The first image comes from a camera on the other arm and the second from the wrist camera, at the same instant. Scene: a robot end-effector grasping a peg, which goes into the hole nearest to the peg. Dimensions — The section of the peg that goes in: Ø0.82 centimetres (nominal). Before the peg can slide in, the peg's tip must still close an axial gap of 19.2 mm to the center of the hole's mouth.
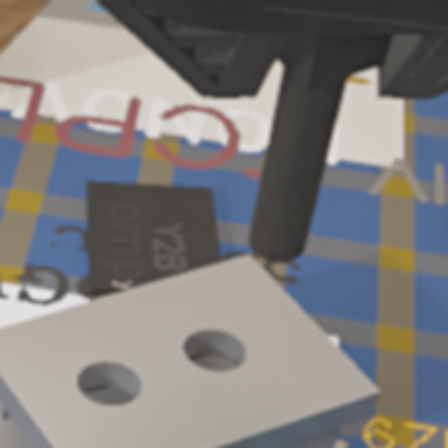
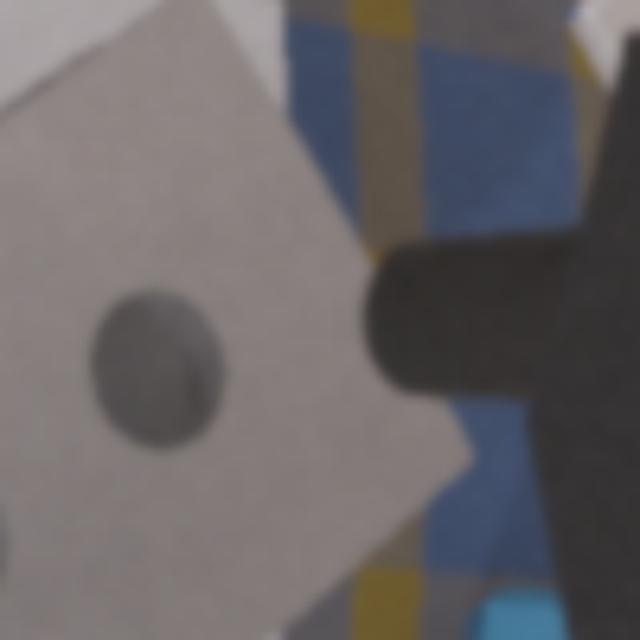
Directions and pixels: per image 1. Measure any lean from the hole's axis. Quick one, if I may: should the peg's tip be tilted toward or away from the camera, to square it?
Toward
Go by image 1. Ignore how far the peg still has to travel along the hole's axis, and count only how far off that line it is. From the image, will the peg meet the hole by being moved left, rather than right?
Yes
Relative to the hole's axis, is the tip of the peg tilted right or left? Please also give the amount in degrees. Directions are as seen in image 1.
1 deg right
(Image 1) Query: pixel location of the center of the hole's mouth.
(215, 350)
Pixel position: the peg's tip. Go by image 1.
(275, 247)
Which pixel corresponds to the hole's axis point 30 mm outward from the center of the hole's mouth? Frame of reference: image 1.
(252, 179)
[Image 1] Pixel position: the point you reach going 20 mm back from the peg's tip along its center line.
(301, 133)
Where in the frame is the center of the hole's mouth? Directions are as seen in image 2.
(159, 369)
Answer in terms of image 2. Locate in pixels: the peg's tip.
(411, 318)
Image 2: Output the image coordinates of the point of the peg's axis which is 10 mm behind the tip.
(522, 316)
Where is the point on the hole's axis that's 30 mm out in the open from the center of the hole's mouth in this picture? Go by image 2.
(454, 291)
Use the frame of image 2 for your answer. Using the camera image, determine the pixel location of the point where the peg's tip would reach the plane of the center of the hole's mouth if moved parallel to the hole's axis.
(231, 364)
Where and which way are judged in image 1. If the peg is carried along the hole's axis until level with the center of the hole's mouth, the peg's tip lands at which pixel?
(250, 352)
